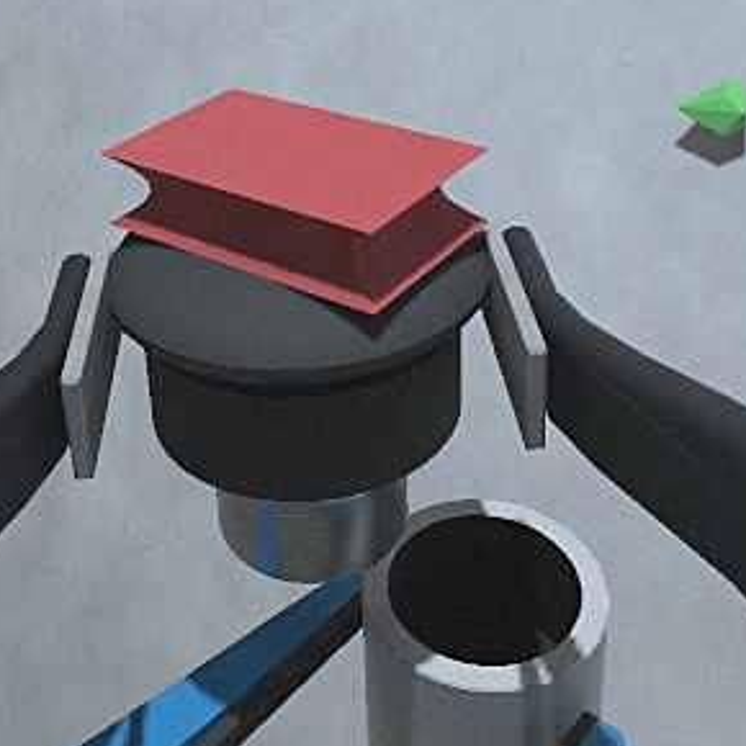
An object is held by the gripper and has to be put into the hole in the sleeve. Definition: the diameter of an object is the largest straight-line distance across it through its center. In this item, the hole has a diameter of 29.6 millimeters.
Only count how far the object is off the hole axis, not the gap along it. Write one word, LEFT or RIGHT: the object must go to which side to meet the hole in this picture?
RIGHT
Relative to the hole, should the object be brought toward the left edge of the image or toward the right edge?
It should be brought toward the right edge.
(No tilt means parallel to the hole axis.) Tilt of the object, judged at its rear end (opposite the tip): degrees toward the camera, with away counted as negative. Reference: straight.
-3°
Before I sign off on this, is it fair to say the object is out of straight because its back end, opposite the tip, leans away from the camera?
Yes
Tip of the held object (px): x=313, y=517
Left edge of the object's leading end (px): x=224, y=517
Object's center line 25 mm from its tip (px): x=305, y=376
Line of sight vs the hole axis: 44 degrees
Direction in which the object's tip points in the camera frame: [0.05, 0.93, 0.36]
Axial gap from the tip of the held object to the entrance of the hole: 13.2 mm
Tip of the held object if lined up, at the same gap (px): x=484, y=519
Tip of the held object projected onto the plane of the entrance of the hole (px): x=317, y=582
